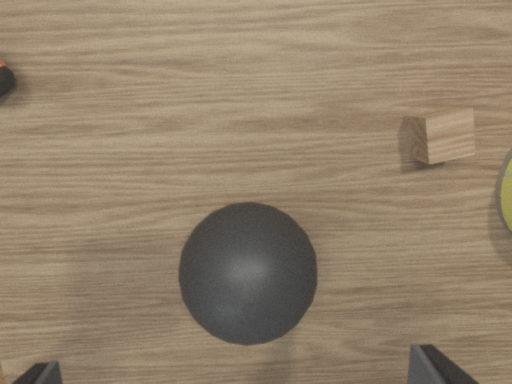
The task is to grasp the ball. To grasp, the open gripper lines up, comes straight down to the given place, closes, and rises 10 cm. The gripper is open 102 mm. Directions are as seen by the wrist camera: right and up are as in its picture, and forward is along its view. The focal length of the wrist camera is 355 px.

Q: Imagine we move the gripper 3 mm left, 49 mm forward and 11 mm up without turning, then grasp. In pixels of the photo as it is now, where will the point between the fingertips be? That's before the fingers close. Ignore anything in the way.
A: (237, 289)

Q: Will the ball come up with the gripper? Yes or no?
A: No

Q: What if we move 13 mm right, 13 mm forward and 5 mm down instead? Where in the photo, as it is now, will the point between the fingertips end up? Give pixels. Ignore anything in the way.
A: (277, 366)

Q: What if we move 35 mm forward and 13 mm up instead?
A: (242, 293)

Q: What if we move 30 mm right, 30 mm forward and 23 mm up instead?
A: (320, 270)

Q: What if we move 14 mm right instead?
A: (284, 371)
